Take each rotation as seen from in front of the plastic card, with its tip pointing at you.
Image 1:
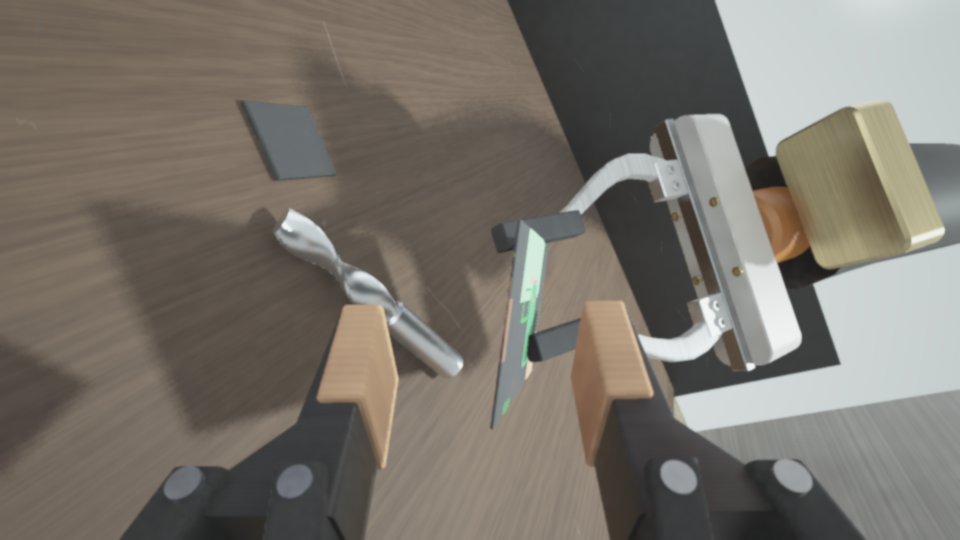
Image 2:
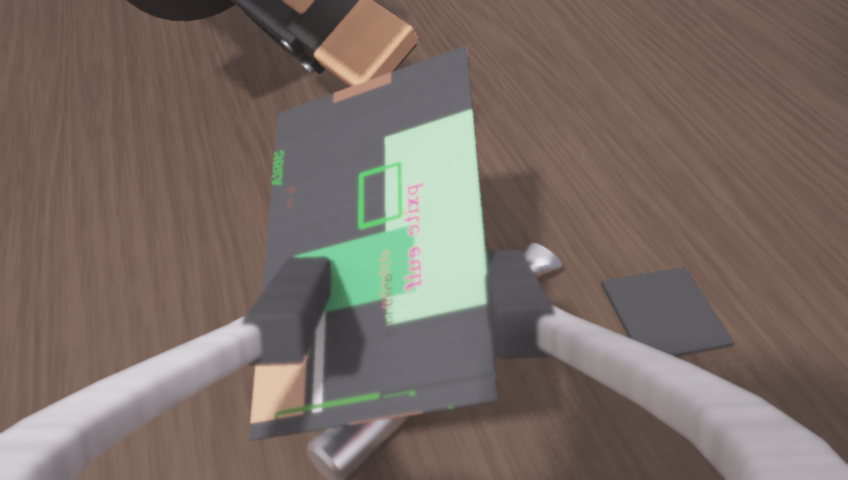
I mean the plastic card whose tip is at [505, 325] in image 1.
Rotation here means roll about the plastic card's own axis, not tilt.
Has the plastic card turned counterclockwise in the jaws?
No
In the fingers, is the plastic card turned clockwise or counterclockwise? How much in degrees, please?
Clockwise, 24°
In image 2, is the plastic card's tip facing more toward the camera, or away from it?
Away
